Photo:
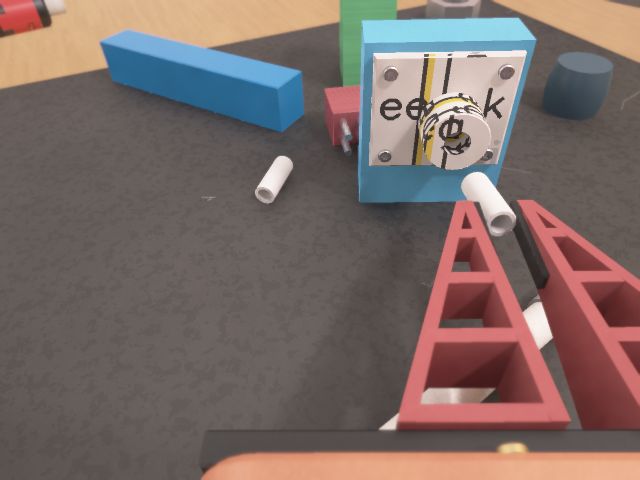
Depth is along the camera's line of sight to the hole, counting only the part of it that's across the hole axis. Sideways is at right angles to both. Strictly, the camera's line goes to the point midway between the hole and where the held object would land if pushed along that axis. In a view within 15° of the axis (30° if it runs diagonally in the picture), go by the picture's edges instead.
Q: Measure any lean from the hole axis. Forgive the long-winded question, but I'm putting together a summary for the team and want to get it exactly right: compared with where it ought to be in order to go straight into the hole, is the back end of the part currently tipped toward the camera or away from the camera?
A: Toward
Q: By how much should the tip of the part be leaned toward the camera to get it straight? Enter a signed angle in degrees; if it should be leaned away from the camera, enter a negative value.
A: 7°
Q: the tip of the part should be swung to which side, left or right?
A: right
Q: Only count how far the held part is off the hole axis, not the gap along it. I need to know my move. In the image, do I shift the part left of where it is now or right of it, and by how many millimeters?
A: Left of it, 0.8 mm
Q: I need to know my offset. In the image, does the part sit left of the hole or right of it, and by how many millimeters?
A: Right of it, 0.8 mm
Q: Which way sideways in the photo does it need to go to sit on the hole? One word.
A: left
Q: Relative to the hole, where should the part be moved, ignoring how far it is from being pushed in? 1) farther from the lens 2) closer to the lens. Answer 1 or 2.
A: 2
